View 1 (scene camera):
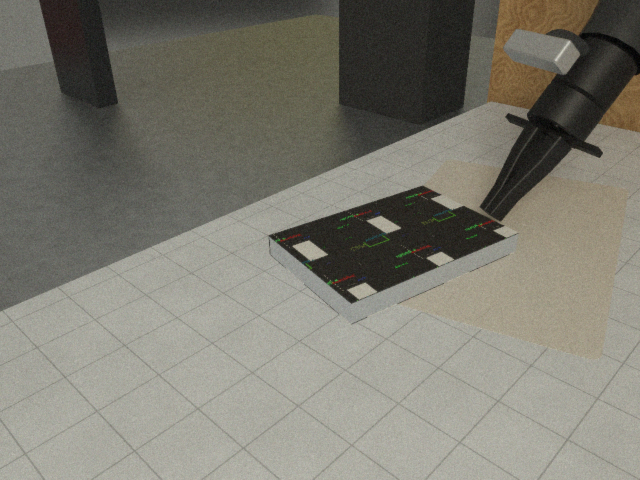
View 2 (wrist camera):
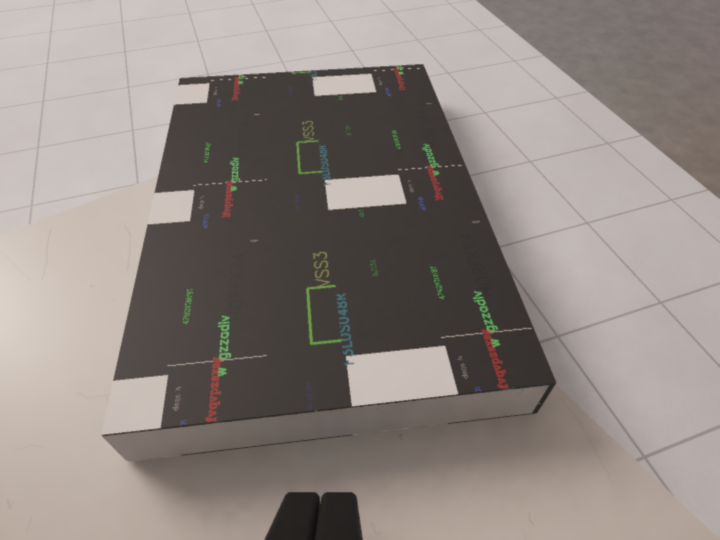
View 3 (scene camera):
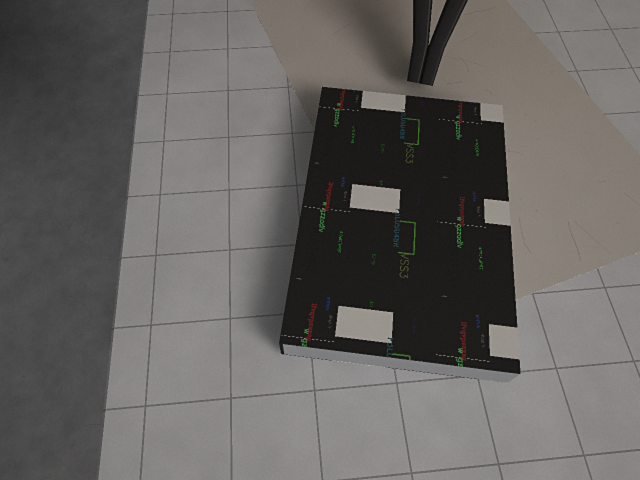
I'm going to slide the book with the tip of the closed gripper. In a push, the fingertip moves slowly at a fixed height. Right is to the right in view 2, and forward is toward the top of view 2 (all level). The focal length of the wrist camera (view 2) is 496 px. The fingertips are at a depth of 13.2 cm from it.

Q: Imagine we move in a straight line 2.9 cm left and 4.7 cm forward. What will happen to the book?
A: It slides, and turns clockwise by about 10° (seen from above).

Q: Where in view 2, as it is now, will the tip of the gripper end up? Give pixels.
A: (238, 372)

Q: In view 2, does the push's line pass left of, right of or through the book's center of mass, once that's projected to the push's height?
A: Left of it
